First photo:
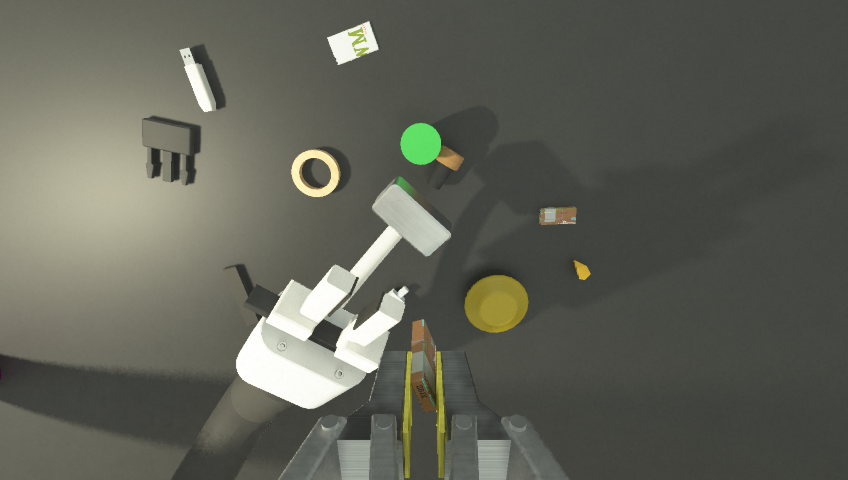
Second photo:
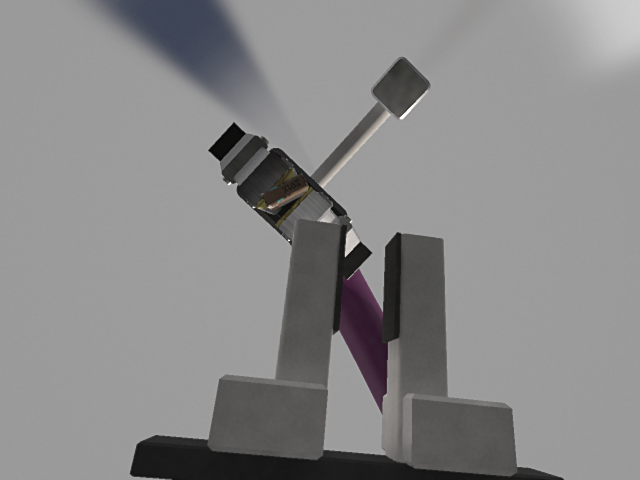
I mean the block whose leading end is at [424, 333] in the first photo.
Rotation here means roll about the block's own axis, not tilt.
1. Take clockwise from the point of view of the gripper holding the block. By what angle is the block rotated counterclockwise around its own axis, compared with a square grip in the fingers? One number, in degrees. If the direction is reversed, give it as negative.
19
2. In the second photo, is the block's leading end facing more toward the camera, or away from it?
toward
